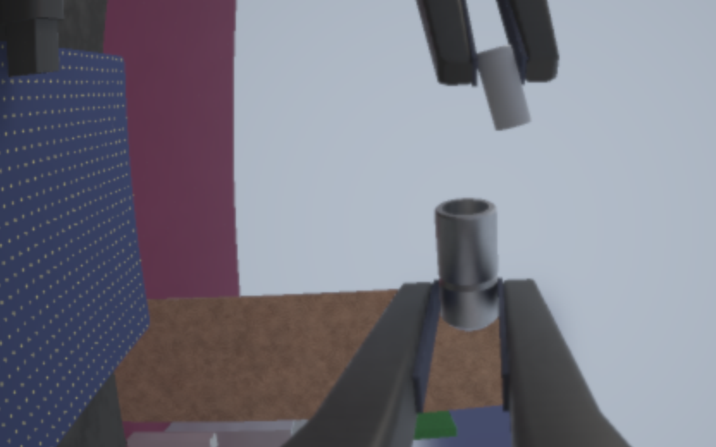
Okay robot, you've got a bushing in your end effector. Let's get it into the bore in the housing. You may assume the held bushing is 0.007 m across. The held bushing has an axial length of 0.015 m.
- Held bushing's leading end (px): (513, 125)
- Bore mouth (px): (465, 207)
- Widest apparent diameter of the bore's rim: 47 px
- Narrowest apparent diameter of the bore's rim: 16 px
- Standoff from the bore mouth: 14.2 mm
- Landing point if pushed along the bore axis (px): (514, 197)
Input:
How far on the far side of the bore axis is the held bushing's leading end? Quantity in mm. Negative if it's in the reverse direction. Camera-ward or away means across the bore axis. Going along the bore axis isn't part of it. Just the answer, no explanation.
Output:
4.9
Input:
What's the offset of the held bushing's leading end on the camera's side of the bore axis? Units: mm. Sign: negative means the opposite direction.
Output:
-4.9
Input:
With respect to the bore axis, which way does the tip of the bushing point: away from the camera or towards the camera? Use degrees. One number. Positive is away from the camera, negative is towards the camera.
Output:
-6
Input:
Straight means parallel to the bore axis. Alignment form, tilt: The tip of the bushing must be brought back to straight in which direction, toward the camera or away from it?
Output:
The tip must be brought back 6° away from the camera.
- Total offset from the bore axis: 10.6 mm
